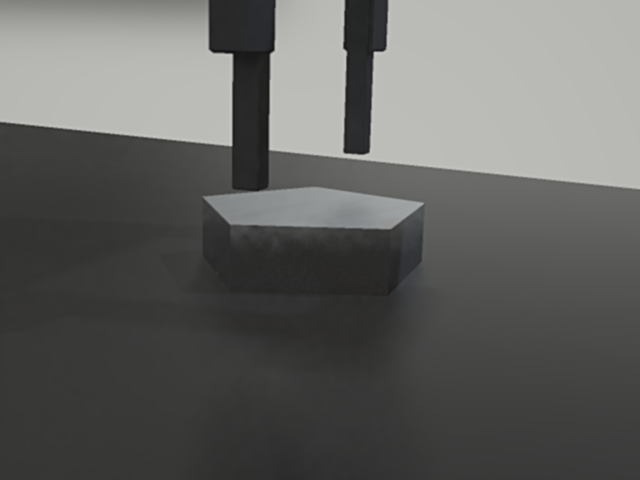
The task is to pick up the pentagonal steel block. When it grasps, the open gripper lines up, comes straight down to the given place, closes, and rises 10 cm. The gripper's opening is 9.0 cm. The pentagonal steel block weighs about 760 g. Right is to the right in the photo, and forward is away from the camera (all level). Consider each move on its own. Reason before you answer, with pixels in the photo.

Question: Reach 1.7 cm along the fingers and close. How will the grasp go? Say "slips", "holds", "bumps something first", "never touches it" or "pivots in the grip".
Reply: Open fingertips: [255, 241] and [351, 196]
Their height above the table: 1.9 cm
Way in: clear.
The fingers overlap it by 0.3 cm from their tips.
Width at the pads: 7.5 cm
Once gripped, the pads press on it about 20° from head-on.
Weight: about 760 g
Center of mass: [311, 236], 0.1 cm horizontally from the middle of where it's gripped
The pads can hold that.
Answer: holds

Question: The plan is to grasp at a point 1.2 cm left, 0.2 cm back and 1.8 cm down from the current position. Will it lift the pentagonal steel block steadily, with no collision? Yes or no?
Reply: Open fingertips: [216, 243] and [322, 198]
Their height above the table: 1.8 cm
Way in: a finger hits the pentagonal steel block at [314, 188].
Answer: No

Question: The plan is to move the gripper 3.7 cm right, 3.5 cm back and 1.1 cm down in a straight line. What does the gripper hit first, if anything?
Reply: Path of the gripper's tip: [310, 168] to [425, 221]
Height above the table: 3.6 cm to 2.5 cm
Nothing is in the way.
Answer: Nothing
